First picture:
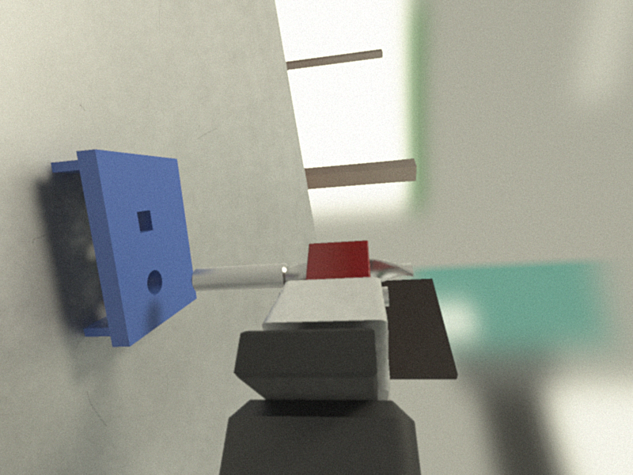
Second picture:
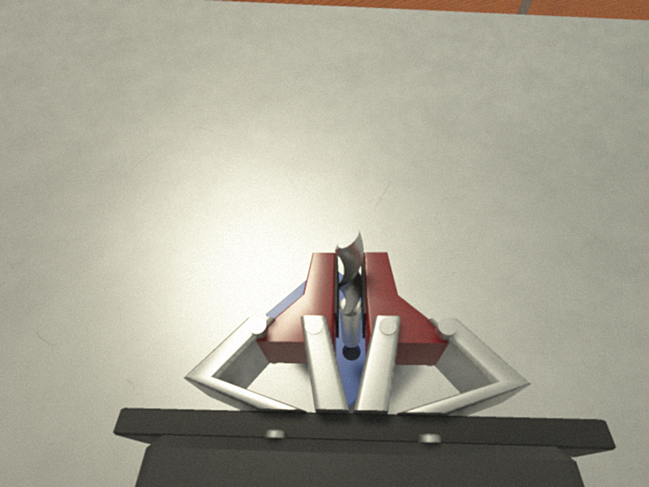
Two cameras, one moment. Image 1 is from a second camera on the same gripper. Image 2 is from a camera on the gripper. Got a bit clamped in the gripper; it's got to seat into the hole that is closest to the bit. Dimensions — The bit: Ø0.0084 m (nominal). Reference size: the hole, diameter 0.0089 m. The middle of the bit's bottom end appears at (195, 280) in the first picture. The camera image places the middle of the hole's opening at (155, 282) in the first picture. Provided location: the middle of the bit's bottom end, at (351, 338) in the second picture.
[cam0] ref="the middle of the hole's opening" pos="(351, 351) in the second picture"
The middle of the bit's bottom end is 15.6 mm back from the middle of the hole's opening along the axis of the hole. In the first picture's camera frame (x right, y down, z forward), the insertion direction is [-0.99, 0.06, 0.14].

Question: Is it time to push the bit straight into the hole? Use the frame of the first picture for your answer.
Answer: Yes. It's lined up and straight, so slide it straight in.
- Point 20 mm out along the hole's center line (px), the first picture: (207, 279)
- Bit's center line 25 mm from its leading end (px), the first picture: (264, 276)
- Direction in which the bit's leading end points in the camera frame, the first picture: [-0.99, 0.06, 0.14]
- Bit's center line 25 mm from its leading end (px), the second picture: (350, 314)
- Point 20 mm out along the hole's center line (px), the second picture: (351, 335)
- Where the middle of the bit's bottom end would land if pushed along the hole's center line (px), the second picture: (351, 351)
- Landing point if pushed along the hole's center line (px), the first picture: (155, 281)
